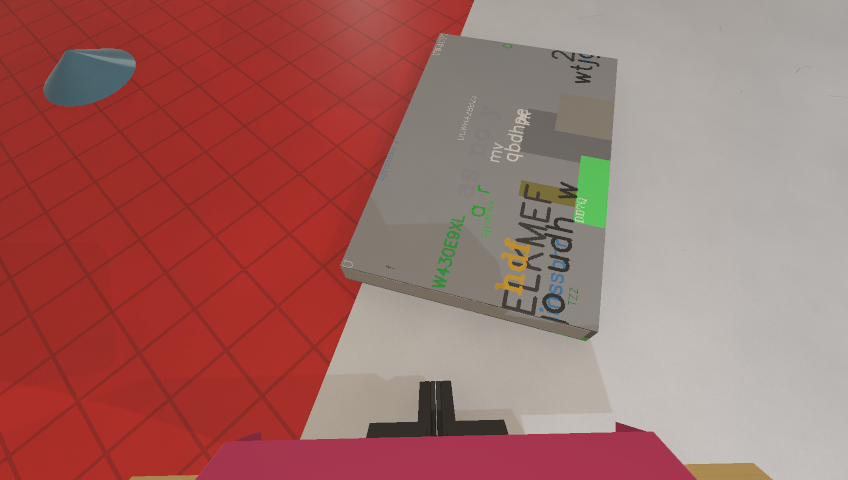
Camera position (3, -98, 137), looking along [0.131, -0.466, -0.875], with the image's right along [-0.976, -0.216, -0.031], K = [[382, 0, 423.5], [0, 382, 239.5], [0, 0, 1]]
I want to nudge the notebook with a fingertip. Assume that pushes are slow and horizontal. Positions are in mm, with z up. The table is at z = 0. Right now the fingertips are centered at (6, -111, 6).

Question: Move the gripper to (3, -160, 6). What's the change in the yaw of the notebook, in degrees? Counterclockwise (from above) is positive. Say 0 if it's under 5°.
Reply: 0

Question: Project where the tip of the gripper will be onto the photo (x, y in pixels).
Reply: (469, 266)

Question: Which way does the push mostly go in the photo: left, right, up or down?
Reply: up

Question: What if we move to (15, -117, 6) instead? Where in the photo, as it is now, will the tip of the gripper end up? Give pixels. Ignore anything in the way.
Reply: (414, 377)
